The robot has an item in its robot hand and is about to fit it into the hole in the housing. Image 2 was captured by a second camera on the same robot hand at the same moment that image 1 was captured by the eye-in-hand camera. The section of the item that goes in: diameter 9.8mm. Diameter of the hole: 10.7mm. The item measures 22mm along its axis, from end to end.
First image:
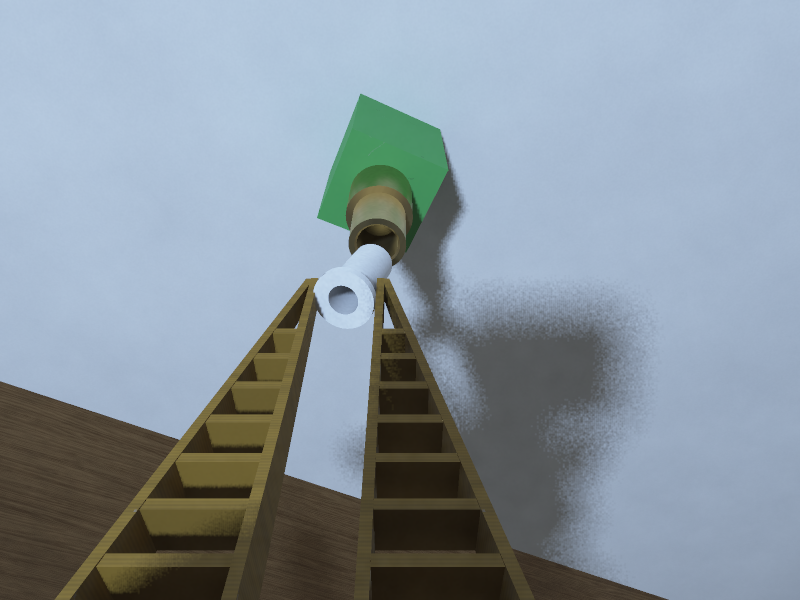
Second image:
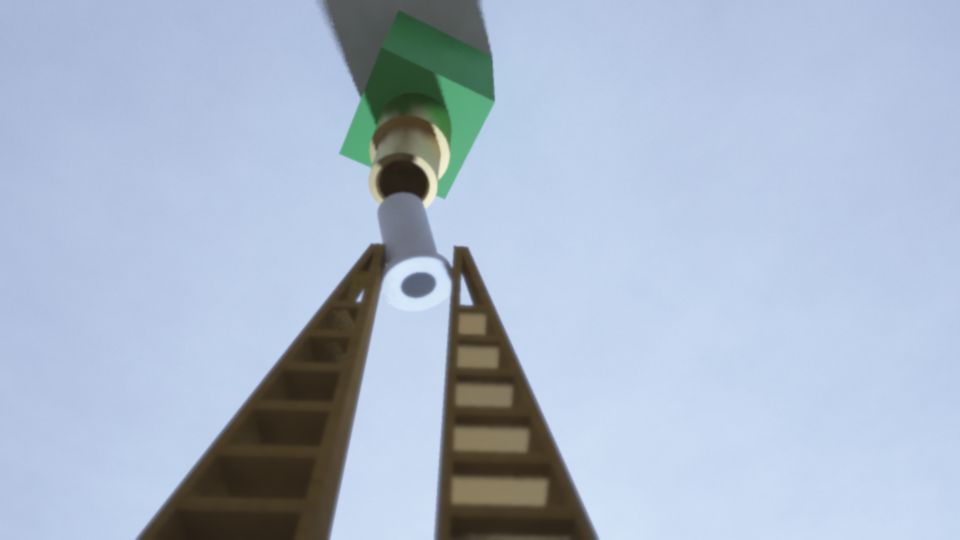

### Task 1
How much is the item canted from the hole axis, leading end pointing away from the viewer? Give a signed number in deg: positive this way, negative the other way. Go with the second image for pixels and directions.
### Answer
-6
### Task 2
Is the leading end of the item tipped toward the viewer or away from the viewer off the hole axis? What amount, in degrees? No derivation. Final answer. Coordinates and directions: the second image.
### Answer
6° toward
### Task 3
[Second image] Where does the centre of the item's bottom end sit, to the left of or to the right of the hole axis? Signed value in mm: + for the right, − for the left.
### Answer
0.9
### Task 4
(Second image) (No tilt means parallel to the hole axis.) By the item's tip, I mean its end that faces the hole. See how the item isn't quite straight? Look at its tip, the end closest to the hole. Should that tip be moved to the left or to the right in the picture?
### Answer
Right
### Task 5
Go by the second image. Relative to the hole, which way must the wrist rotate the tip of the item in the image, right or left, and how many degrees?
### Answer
Right, 15 degrees
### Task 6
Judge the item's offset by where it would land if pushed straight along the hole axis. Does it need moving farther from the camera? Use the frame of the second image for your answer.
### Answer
No.
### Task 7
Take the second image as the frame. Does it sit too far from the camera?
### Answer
Yes.
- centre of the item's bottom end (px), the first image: x=372, y=263
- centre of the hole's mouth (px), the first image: x=377, y=244
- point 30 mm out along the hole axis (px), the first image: x=372, y=311
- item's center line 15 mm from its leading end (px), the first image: x=353, y=287
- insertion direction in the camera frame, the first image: [0.00, -0.55, 0.83]
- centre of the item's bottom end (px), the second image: x=401, y=212
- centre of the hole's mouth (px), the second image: x=402, y=184
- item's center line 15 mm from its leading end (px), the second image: x=412, y=260
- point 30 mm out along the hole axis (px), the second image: x=386, y=259
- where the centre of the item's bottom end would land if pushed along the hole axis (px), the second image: x=406, y=188
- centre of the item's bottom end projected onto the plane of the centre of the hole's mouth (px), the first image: x=374, y=241
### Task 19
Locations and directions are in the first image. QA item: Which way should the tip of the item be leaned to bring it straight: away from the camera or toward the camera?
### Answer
The tip should be leaned 8° toward the camera.
